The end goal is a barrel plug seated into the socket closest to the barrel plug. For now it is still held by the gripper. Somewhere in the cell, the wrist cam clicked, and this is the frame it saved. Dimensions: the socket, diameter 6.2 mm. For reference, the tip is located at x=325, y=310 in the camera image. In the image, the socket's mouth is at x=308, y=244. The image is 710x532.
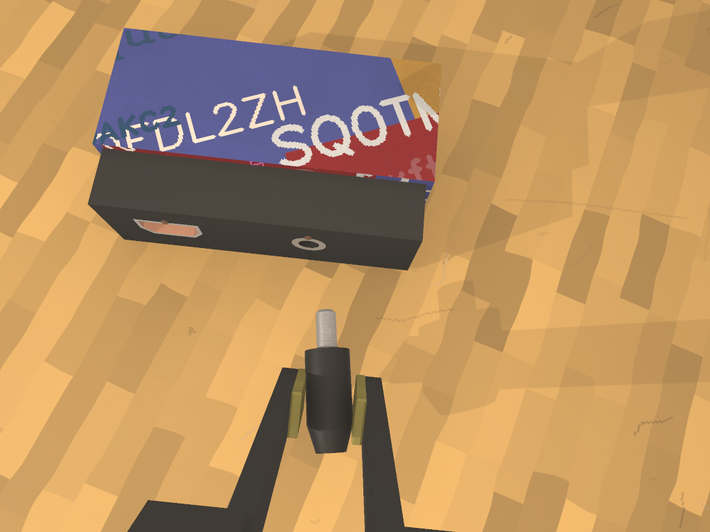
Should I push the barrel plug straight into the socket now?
No. Tilt the barrel plug's back end 9 degrees left, pivoting on its tip. Shift the barrel plug 7.0 mm left and 6.5 mm to the far side. Then slide it straight in.

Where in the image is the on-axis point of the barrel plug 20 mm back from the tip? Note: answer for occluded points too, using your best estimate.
x=328, y=384

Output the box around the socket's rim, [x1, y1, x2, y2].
[298, 240, 319, 247]

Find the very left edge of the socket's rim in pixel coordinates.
x=298, y=243

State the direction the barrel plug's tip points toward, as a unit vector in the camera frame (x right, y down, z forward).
[-0.05, -0.96, 0.28]

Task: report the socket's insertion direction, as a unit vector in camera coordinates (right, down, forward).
[0.10, -0.95, 0.29]

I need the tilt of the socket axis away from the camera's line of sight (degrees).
71

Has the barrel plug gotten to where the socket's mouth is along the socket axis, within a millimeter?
No

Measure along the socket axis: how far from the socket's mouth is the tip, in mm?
20.7 mm

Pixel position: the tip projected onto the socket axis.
x=299, y=312

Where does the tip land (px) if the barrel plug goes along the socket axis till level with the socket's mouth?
x=333, y=239
